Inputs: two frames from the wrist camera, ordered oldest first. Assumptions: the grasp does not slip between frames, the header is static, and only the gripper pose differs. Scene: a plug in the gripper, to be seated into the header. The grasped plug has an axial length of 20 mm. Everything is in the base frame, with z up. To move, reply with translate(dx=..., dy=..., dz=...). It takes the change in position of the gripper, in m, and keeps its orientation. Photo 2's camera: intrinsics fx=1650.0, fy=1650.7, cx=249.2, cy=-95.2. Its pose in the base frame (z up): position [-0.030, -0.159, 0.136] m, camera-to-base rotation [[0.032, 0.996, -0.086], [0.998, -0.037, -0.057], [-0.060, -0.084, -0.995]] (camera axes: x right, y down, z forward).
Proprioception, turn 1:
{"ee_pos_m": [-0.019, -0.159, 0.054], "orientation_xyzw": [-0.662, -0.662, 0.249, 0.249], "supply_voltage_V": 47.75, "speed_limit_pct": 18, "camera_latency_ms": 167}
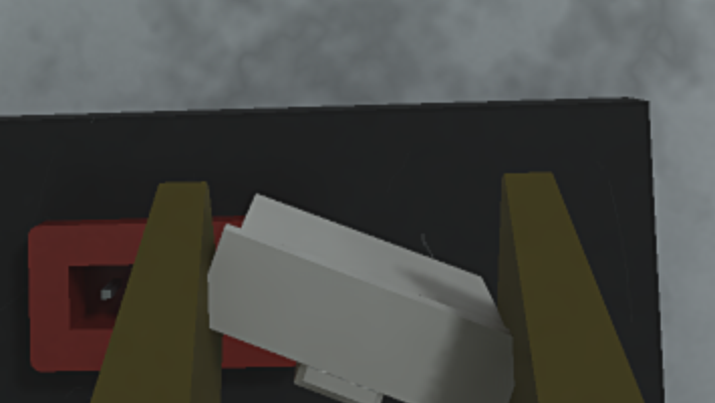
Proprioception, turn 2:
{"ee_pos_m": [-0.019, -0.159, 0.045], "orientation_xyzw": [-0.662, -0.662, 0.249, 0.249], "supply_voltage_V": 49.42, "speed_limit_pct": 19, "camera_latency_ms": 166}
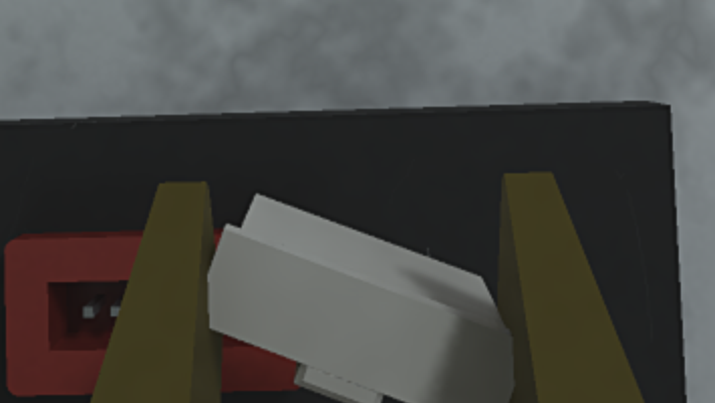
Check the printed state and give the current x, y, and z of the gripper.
[-0.019, -0.159, 0.045]

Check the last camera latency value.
166 ms

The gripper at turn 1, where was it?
[-0.019, -0.159, 0.054]

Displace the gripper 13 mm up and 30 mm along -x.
translate(dx=-0.030, dy=0.000, dz=0.013)
